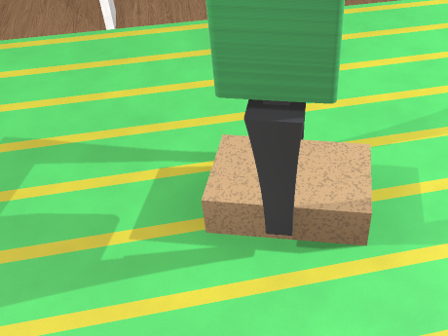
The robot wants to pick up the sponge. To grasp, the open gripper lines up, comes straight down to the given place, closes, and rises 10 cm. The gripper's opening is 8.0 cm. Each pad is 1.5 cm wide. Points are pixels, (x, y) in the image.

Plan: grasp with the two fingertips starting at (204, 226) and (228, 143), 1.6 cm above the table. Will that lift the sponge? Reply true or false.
true
